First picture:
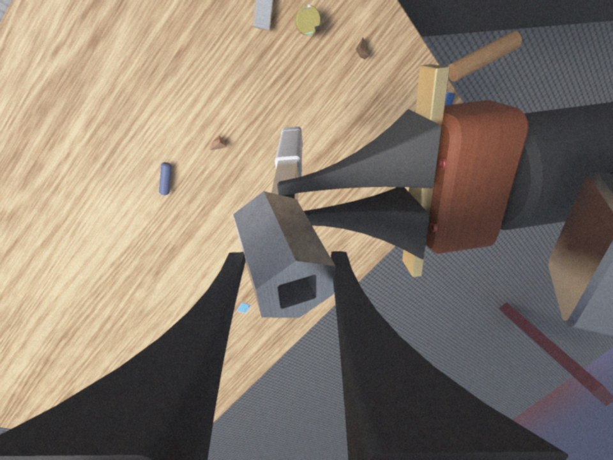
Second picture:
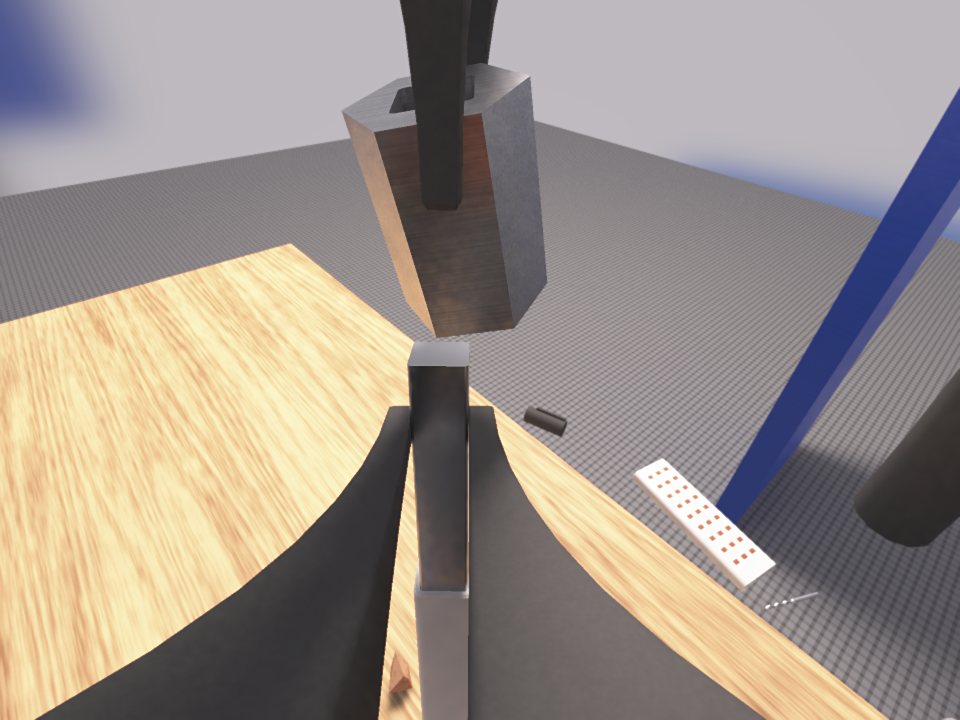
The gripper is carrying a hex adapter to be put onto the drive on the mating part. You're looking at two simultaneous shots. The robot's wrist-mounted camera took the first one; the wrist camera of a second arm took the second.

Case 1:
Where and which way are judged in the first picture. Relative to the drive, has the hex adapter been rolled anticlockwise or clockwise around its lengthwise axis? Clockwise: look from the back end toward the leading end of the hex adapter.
Clockwise
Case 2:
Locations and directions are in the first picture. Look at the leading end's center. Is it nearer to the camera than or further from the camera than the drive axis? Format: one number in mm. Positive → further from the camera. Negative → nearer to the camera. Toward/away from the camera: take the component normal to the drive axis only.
-6
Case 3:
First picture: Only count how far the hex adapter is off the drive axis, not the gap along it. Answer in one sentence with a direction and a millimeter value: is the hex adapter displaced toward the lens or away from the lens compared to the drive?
It is displaced 6 mm toward the lens.
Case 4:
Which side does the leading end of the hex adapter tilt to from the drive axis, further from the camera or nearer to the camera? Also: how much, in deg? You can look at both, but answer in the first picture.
5° nearer
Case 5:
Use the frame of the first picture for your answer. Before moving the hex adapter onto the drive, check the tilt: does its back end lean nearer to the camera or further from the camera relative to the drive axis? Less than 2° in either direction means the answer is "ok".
Further
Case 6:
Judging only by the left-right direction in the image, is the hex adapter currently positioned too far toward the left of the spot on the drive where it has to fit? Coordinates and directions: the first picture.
Yes
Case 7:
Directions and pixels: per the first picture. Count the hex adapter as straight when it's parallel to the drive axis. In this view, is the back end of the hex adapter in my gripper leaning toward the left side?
No
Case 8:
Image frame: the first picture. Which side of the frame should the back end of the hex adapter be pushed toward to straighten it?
Left
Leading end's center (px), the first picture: (267, 220)
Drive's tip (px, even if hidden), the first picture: (282, 220)
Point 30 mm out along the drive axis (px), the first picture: (277, 260)
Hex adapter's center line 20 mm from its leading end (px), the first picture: (281, 252)
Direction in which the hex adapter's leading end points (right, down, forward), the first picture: [-0.34, -0.62, 0.70]
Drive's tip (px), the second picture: (439, 353)
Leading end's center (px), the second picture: (475, 293)
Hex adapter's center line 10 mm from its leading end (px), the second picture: (467, 253)
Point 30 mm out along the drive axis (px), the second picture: (436, 209)
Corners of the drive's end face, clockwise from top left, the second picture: (414, 341), (469, 342), (468, 366), (406, 365)
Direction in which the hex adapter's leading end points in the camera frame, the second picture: [0.16, 0.71, 0.69]
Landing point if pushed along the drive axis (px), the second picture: (475, 345)
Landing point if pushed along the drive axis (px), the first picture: (270, 207)
